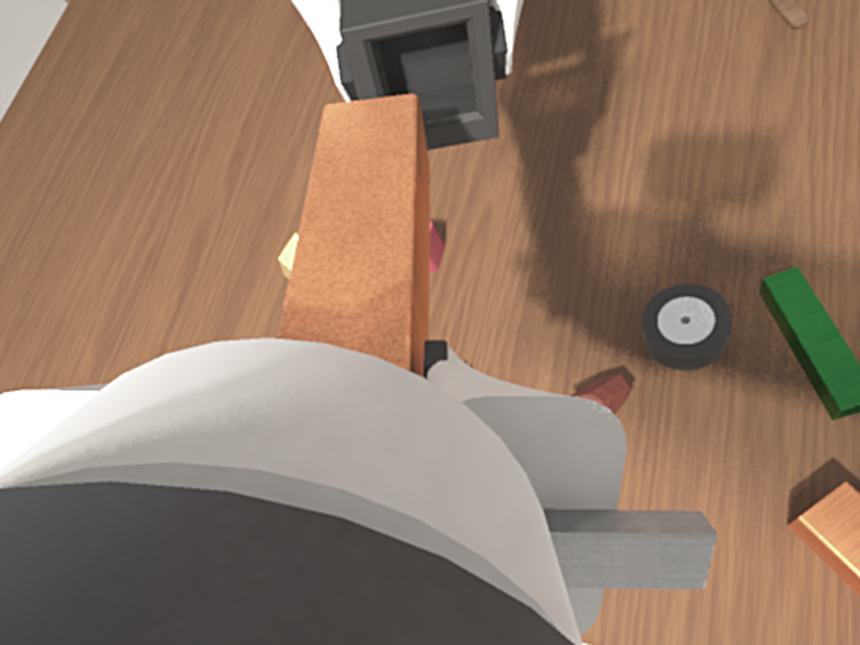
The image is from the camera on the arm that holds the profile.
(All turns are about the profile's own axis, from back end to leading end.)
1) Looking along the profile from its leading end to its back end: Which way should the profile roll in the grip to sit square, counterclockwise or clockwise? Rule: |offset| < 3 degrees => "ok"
counterclockwise
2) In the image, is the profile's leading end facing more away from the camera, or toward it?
away
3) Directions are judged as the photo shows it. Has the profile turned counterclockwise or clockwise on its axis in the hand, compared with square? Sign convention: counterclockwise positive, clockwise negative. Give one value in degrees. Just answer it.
8
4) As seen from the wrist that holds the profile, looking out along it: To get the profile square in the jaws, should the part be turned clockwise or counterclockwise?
clockwise
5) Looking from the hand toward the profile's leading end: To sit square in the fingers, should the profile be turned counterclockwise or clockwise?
clockwise
